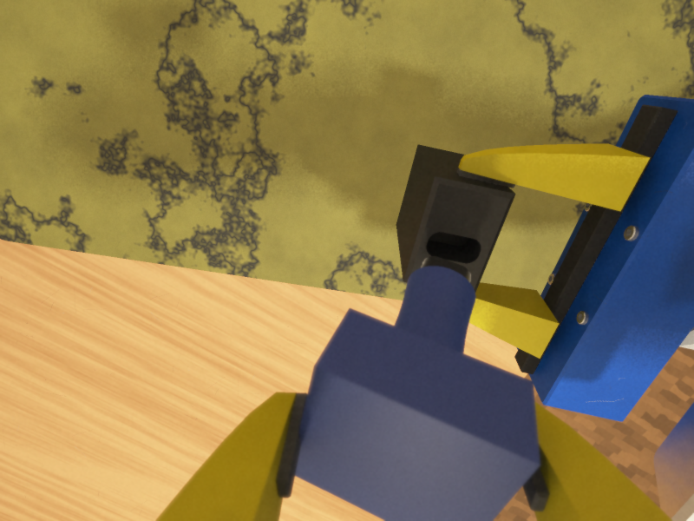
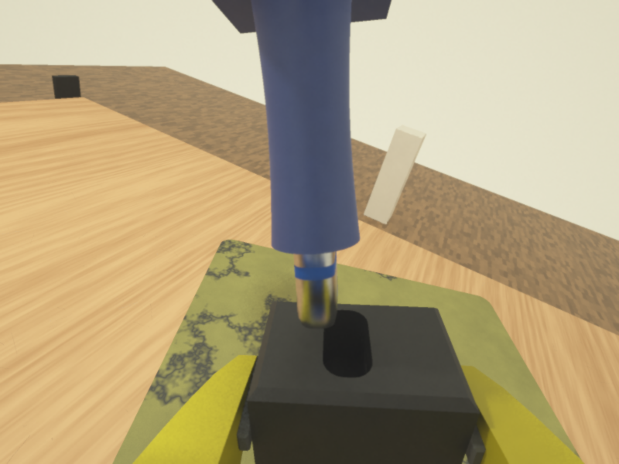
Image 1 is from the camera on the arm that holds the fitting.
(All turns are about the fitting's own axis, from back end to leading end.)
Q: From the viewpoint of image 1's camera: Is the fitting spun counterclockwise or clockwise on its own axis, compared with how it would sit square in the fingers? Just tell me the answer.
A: Clockwise

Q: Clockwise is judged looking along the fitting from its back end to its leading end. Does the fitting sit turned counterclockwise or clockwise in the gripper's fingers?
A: Clockwise

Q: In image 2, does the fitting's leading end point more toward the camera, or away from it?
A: Away
